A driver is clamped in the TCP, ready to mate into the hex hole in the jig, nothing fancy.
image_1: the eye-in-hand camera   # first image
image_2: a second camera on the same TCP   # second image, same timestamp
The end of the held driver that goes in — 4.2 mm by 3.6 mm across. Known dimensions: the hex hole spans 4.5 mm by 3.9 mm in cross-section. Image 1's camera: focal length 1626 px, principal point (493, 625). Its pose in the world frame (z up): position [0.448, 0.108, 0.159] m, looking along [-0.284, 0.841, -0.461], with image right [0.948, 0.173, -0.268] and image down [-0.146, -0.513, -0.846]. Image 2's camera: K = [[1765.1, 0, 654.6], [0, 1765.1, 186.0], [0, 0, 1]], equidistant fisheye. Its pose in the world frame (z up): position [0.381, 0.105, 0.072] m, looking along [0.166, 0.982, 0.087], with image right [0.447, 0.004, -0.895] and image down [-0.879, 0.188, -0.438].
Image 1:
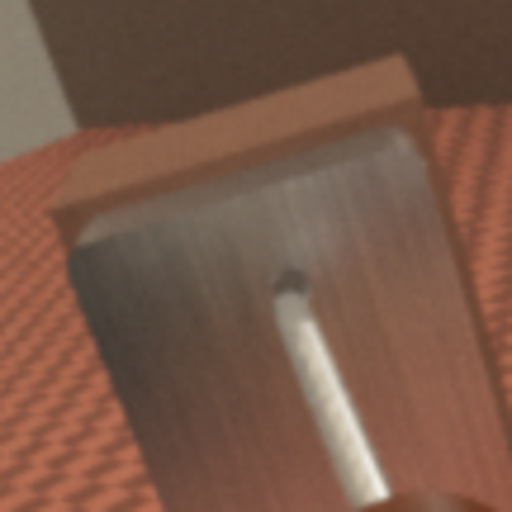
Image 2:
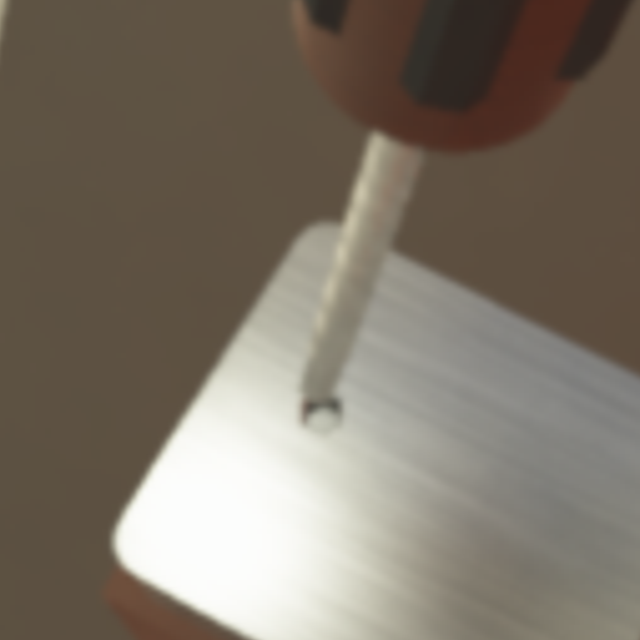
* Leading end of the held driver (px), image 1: (289, 307)
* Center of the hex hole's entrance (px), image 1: (289, 288)
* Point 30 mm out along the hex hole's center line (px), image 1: (290, 364)
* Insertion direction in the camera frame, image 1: [-0.11, -0.45, 0.89]
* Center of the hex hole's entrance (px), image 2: (321, 412)
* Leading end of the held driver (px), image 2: (317, 386)
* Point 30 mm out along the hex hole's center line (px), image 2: (306, 307)
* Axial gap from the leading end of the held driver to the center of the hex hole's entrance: 8 mm
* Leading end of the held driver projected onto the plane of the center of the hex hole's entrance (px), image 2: (321, 412)
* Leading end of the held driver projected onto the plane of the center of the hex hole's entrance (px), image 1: (289, 288)

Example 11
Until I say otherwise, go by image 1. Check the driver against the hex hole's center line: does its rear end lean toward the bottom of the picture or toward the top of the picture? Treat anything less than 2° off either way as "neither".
Down

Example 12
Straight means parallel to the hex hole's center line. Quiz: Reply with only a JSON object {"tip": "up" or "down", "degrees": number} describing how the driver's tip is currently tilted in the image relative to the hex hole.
{"tip": "up", "degrees": 5}

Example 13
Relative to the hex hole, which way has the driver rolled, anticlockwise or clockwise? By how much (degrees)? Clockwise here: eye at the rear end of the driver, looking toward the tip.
Hard to tell from this view: probably between 21° clockwise and 11° anticlockwise. I'd look again from closer, or from another side.

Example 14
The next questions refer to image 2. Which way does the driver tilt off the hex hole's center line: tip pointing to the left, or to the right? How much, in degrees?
10° left

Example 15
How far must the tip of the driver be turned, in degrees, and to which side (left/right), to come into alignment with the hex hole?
10 degrees, right
